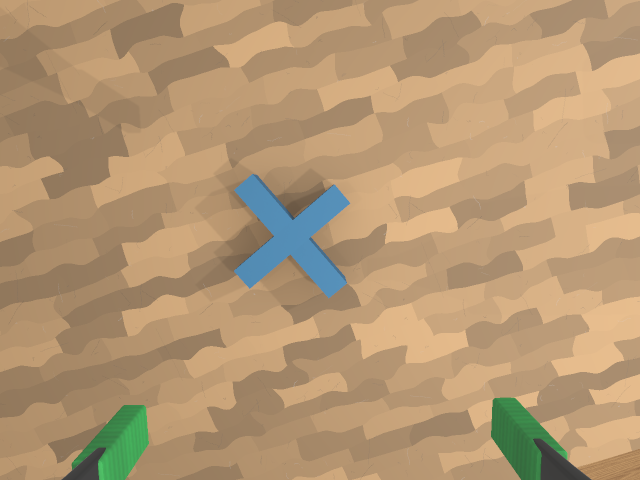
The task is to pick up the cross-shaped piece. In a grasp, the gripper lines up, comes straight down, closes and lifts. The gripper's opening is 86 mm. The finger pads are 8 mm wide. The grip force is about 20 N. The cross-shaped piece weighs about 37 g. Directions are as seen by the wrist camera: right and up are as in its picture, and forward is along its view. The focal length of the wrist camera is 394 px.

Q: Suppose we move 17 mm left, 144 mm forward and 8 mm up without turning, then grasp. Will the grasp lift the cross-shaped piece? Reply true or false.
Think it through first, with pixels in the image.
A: Open fingertips: (222, 301) and (362, 299)
Their height above the table: 15 mm
Way in: clear.
The fingers overlap it by 3 mm from their tips.
They only catch its edge, so the first finger pushes it aside.
Answer: false

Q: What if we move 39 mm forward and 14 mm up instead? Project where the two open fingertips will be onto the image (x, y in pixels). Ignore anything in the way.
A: (196, 331) and (443, 327)

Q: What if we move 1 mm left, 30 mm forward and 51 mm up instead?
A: (187, 224) and (449, 220)

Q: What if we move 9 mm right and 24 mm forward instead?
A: (211, 388) and (487, 383)

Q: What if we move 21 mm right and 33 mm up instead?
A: (232, 294) and (575, 287)

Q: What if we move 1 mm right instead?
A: (153, 424) and (496, 417)

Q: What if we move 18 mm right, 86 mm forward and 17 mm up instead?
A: (267, 301) and (451, 298)
